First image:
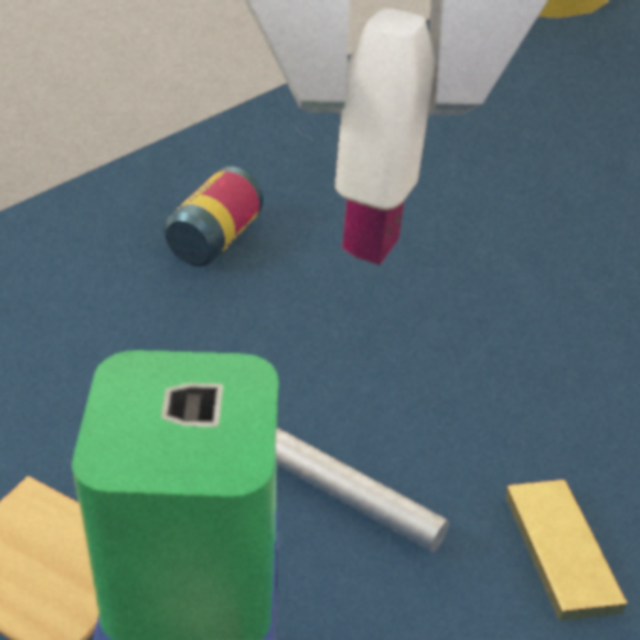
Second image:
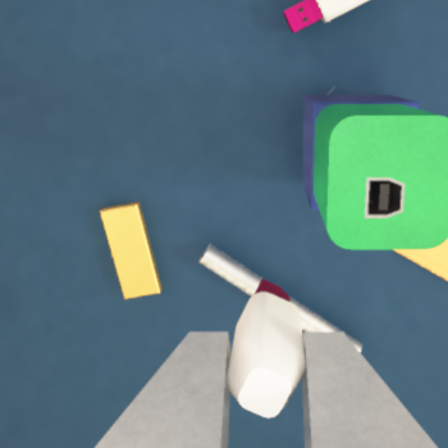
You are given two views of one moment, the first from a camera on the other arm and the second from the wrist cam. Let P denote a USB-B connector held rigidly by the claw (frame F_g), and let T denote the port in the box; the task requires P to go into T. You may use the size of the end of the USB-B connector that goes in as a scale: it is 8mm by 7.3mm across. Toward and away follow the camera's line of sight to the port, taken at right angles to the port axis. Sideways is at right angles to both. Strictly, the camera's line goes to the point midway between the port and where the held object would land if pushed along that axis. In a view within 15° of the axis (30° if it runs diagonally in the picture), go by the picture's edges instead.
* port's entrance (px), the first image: (192, 404)
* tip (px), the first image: (368, 247)
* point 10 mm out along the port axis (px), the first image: (189, 358)
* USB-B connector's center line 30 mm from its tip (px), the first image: (389, 80)
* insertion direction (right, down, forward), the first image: [0.01, 0.76, 0.66]
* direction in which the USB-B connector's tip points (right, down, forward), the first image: [-0.01, 0.72, 0.69]
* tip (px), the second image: (269, 300)
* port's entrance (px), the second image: (384, 197)
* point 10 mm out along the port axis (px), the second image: (393, 208)
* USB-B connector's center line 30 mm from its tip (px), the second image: (266, 365)
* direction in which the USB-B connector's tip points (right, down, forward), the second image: [0.02, -0.24, 0.97]
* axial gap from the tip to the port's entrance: 20 mm
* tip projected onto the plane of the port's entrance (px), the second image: (268, 269)
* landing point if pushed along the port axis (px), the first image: (360, 338)

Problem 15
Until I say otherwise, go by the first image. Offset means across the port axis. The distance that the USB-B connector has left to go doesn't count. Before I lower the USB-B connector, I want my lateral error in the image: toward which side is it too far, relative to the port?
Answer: The right.

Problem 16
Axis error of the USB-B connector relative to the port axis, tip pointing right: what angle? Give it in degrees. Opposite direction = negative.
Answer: -1

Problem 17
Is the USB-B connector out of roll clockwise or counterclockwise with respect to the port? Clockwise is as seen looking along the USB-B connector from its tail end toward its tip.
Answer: clockwise

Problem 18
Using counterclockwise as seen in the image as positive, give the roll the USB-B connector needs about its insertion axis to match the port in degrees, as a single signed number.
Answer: 25

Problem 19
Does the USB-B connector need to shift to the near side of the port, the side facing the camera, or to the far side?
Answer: near

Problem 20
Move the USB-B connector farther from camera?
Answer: No

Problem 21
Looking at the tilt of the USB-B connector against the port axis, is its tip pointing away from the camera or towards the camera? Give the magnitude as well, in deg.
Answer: away, 3°

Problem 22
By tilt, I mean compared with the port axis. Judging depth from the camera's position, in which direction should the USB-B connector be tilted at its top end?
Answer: Away from the camera's position

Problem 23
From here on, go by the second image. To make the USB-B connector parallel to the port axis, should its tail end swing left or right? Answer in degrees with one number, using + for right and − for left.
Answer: 0
